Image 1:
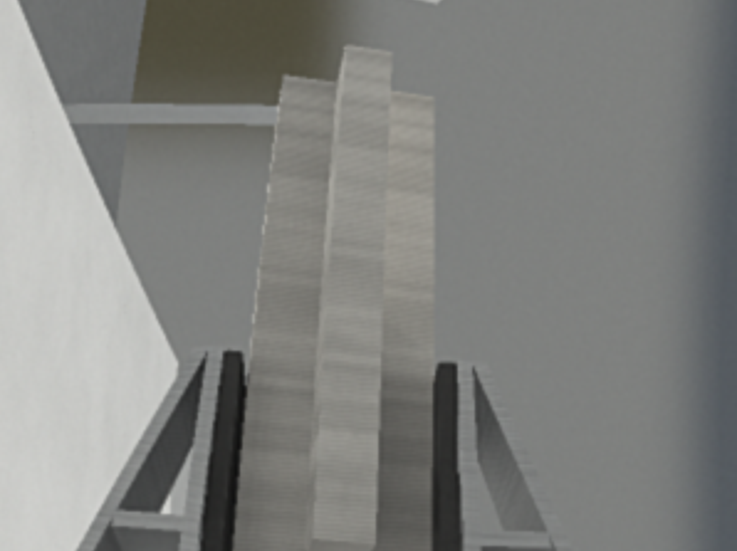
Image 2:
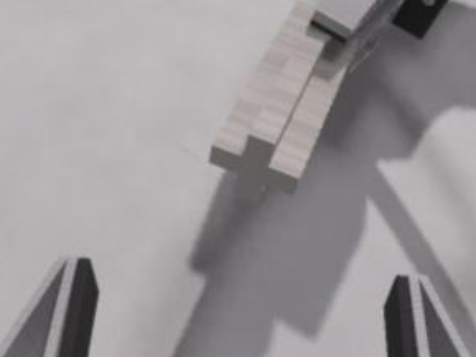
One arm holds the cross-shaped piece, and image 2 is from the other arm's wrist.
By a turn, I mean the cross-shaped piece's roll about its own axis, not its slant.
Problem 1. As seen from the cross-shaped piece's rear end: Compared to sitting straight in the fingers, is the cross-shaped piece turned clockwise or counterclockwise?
clockwise
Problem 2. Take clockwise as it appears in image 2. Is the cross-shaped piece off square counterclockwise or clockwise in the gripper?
counterclockwise
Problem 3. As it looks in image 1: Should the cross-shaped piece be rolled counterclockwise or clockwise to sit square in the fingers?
counterclockwise
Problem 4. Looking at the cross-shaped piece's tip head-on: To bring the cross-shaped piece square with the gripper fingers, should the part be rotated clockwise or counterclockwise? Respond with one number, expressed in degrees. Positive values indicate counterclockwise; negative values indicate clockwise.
-7
